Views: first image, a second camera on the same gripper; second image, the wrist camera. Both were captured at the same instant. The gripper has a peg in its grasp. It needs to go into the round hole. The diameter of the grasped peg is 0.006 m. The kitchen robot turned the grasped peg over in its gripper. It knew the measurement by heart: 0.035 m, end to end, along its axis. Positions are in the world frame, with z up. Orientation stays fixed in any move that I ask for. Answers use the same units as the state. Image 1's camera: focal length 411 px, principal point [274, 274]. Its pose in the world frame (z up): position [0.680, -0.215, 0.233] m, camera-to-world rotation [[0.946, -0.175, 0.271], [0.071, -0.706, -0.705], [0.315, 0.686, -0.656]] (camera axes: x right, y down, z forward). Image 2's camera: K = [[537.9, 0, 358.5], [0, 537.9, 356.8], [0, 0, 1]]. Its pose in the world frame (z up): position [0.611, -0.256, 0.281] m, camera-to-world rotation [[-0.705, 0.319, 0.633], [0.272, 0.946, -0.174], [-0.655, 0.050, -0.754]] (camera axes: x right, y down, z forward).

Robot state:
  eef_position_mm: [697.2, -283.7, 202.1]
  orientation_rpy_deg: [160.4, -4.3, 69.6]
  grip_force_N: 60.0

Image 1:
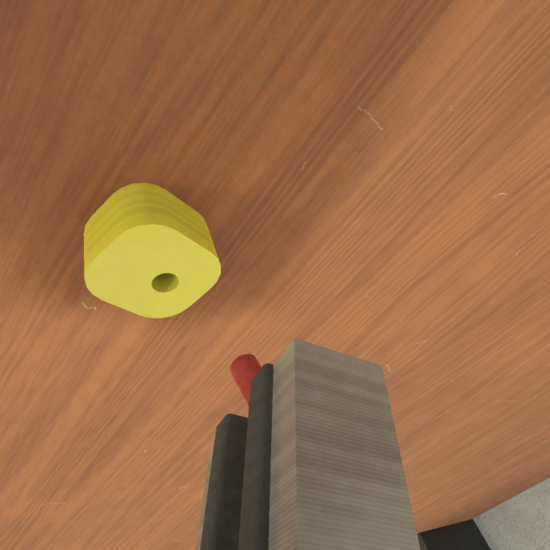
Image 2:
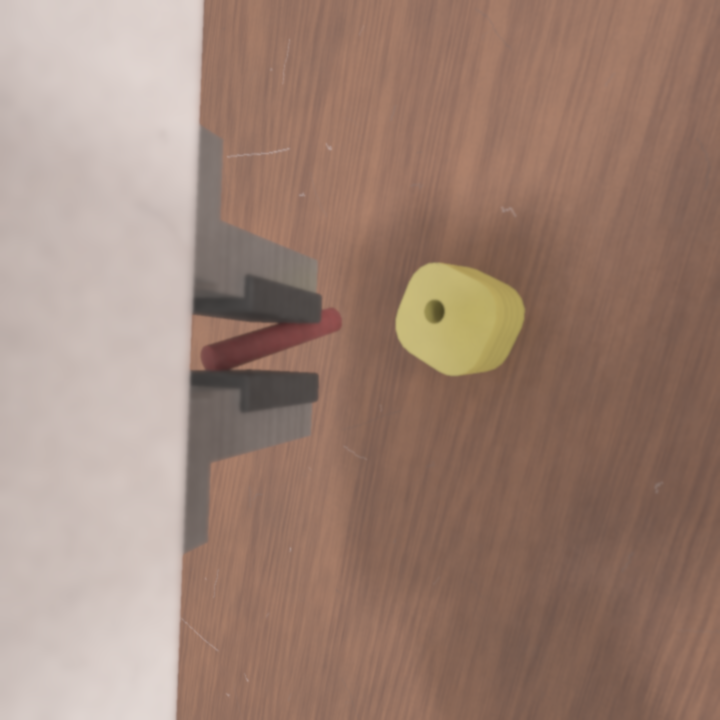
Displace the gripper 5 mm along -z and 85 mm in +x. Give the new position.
[782.2, -283.7, 197.1]
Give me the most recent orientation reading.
[160.4, -4.3, 69.6]
